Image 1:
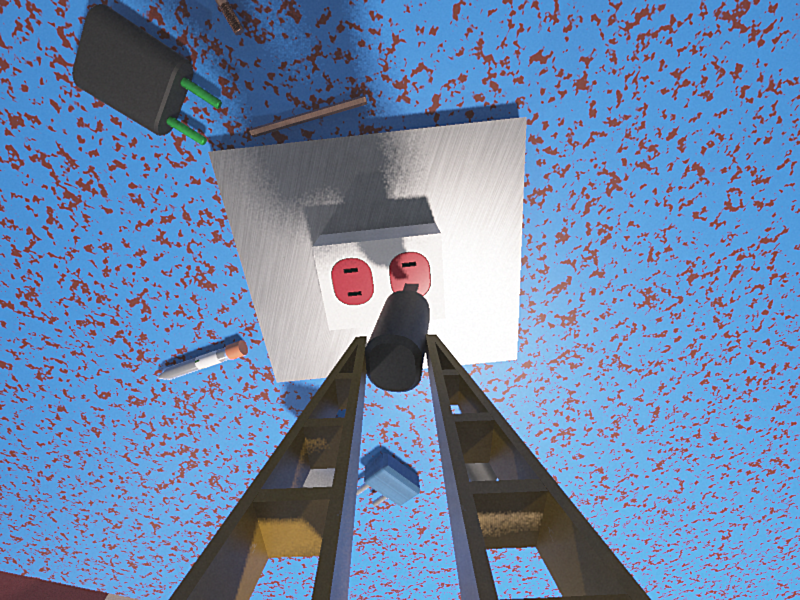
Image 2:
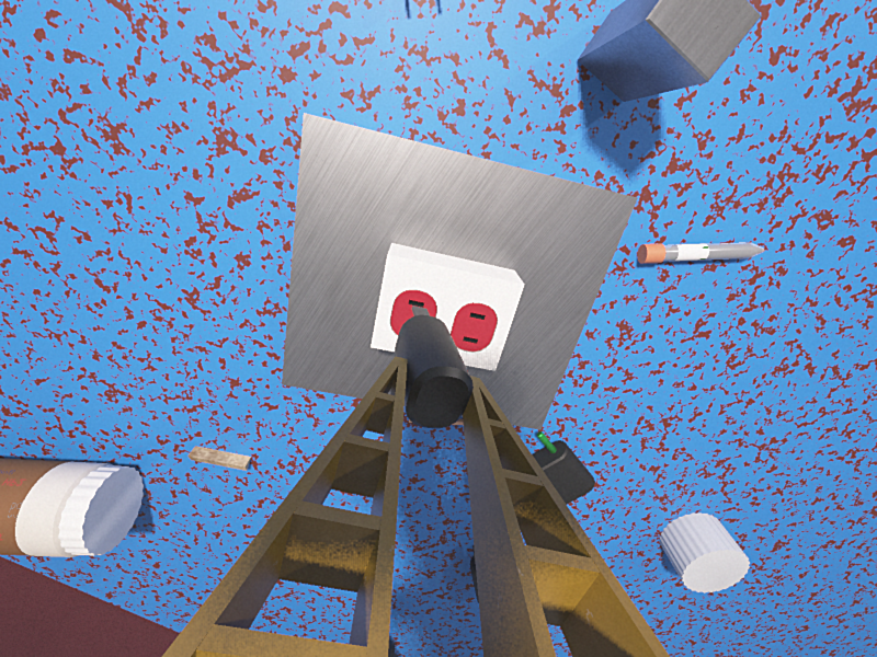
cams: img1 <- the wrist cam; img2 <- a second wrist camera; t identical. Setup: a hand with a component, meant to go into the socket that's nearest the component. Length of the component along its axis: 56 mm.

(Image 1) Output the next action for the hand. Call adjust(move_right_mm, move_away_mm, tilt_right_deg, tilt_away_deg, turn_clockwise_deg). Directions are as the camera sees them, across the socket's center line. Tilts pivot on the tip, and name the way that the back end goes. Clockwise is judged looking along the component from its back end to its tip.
adjust(0.4, -4.2, 10, 1, -4)
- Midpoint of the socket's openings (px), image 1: [410, 276]
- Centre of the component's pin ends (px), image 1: [412, 297]
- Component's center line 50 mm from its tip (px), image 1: [395, 357]
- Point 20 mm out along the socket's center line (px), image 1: [412, 292]
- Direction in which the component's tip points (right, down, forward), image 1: [0.15, -0.42, 0.90]
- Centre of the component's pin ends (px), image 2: [414, 321]
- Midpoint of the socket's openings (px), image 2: [413, 316]
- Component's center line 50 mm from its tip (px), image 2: [437, 390]
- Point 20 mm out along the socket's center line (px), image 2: [412, 334]
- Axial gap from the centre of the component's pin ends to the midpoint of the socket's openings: 16 mm
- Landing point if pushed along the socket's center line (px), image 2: [415, 307]
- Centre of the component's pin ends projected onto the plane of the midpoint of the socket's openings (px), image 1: [410, 284]
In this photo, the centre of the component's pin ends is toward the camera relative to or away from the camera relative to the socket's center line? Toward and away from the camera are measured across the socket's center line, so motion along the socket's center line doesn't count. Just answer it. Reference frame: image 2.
Toward
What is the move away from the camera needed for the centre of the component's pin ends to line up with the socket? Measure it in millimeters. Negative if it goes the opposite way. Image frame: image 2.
4
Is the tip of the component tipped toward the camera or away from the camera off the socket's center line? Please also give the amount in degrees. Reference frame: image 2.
Toward, 2 degrees
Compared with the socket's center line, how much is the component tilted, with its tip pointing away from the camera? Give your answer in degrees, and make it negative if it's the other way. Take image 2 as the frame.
-2
